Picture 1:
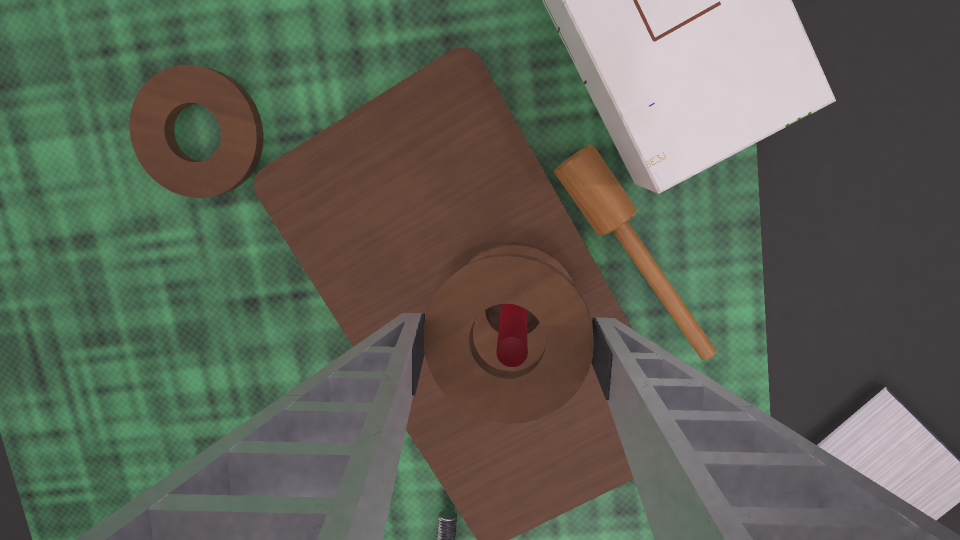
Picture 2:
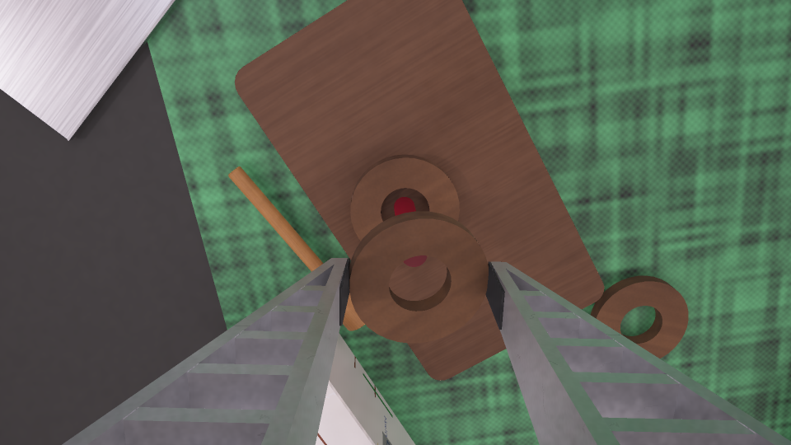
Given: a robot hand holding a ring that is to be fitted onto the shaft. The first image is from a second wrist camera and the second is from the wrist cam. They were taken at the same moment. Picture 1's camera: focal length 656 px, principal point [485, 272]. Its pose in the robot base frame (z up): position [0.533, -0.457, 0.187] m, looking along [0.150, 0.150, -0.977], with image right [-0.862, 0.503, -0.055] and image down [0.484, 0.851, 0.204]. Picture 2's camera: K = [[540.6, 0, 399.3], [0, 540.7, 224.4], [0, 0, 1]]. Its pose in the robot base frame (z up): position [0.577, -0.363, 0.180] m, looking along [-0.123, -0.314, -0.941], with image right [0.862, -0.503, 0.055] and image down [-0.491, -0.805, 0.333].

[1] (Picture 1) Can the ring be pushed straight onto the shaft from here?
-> Not yet. Tilt the ring's rear end 4.8° right and 3.2° farther from the camera, pivoting on its leading end. Shift the ring 4.6 mm farther from the camera. Then push it straight on.
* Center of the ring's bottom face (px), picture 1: [509, 335]
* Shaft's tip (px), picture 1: [512, 352]
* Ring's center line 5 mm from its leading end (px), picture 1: [507, 341]
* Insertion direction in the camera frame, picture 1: [0.06, -0.20, 0.98]
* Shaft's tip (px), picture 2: [414, 254]
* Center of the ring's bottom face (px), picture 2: [416, 274]
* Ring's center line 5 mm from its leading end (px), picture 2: [420, 283]
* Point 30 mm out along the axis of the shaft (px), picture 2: [425, 308]
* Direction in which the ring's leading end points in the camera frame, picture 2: [-0.14, -0.39, 0.91]
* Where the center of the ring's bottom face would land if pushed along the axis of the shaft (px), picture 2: [416, 270]
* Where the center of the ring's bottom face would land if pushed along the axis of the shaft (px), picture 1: [509, 332]
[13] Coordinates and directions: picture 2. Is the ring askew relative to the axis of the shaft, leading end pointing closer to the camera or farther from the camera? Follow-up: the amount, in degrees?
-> Closer, 4.3°
